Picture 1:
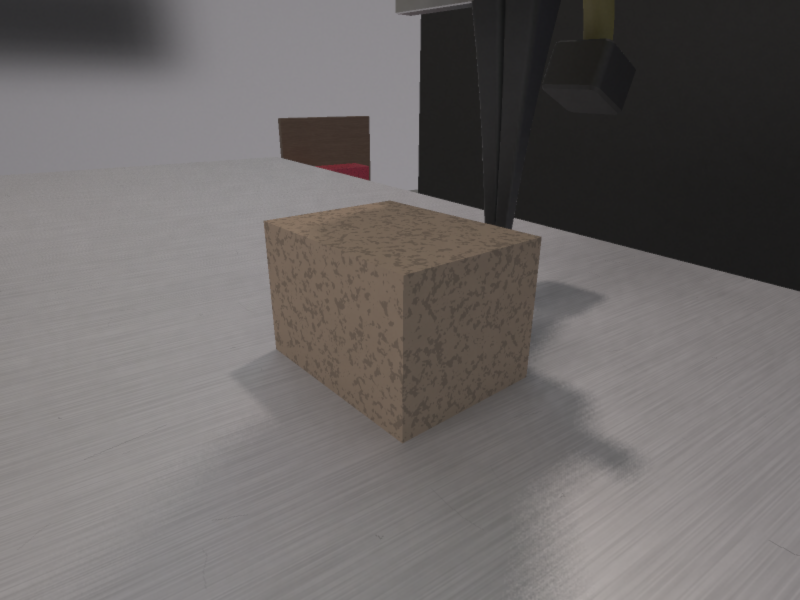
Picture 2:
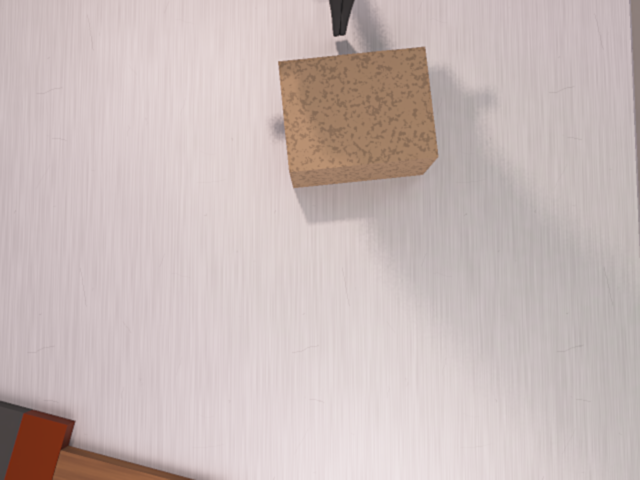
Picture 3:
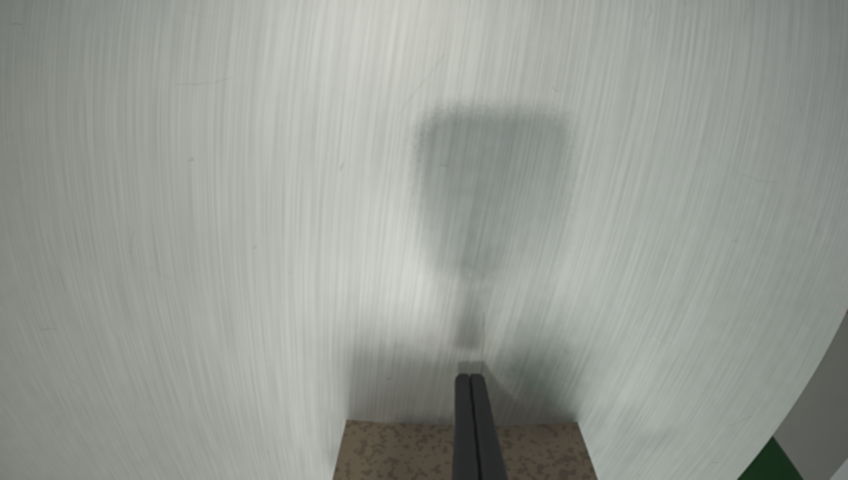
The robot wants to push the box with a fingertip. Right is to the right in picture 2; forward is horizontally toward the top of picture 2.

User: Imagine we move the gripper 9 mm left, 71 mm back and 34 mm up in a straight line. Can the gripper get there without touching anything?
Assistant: No.
